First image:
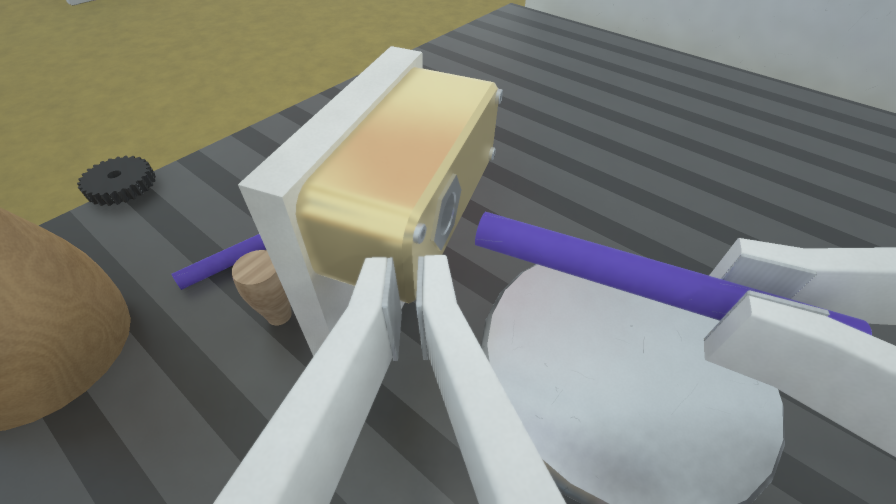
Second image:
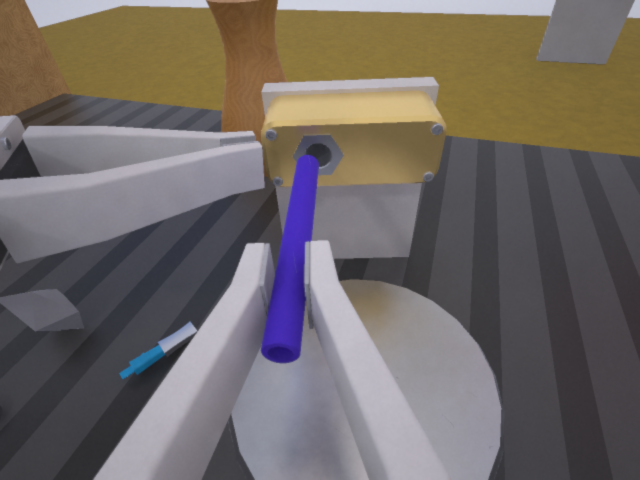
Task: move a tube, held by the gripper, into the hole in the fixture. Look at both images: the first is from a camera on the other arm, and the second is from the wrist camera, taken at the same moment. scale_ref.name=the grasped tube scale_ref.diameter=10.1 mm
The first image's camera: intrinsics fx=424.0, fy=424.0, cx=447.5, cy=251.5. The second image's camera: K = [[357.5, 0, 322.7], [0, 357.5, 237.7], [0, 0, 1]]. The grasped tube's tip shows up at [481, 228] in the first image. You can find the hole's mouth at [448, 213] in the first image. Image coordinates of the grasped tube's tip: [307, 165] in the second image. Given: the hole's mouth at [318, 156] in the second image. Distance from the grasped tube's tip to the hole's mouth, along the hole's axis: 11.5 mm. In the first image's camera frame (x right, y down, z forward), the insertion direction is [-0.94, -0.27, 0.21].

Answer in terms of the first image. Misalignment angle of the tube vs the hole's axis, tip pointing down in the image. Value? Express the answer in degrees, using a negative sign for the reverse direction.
-1
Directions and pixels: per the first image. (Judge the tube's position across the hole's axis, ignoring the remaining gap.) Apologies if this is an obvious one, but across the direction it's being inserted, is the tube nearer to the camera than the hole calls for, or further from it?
nearer
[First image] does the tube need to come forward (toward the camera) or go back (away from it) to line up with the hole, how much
back, 5 mm
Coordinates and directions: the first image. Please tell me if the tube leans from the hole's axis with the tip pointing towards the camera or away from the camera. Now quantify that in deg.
2° away
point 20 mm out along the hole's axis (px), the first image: [512, 231]
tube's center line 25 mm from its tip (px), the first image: [567, 254]
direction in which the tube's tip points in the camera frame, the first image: [-0.92, -0.29, 0.24]
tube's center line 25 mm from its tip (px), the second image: [303, 197]
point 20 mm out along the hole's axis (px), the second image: [317, 179]
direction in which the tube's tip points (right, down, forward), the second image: [0.04, -0.66, 0.75]
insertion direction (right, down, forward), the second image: [0.00, -0.67, 0.74]
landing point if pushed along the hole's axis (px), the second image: [308, 152]
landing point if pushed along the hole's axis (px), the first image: [443, 218]
